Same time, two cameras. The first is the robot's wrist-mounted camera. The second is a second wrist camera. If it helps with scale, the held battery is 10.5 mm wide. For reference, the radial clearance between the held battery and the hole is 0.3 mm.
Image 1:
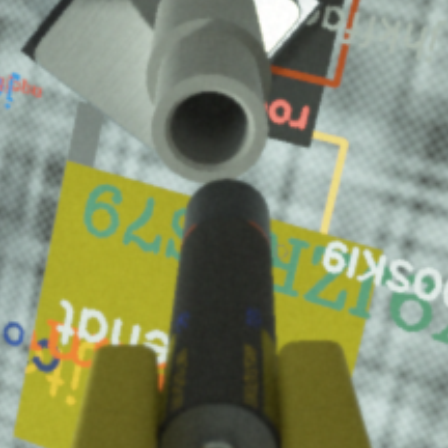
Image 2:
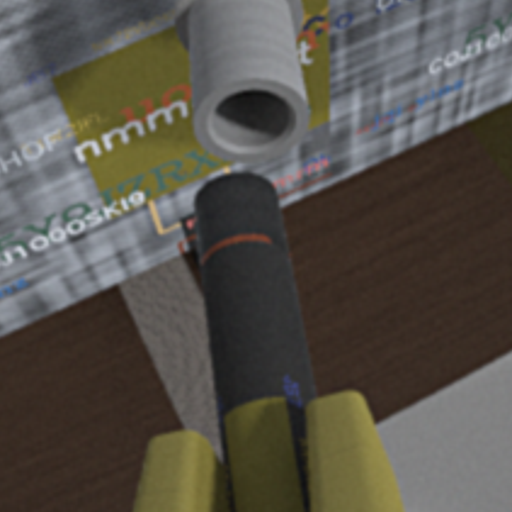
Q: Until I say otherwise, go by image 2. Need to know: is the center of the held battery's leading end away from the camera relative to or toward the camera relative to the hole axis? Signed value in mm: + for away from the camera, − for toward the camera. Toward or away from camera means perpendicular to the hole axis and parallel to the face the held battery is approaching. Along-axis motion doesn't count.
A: -4.2
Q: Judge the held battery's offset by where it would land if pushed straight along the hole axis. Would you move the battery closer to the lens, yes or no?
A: No
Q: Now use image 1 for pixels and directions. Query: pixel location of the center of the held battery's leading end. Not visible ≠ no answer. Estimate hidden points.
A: (227, 216)
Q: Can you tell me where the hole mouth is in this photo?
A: (209, 130)
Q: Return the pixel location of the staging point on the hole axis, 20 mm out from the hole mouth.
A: (210, 189)
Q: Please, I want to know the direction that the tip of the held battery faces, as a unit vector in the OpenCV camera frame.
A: [0.04, -0.34, 0.94]
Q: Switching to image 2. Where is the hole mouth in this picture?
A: (251, 122)
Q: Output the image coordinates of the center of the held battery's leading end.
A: (235, 199)
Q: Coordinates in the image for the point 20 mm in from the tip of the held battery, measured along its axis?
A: (256, 334)
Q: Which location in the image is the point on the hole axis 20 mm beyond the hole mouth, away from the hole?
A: (265, 234)
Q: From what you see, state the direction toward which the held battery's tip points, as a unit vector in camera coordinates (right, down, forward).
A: [-0.13, -0.74, 0.66]
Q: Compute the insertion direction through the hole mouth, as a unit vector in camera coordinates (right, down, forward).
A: [-0.09, -0.75, 0.66]
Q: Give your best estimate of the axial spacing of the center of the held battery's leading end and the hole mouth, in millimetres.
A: 17.4
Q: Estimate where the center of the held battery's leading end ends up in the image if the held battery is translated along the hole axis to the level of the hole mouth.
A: (226, 103)
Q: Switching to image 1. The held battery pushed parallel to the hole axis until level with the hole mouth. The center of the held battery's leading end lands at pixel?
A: (224, 162)
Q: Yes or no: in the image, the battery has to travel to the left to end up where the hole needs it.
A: Yes
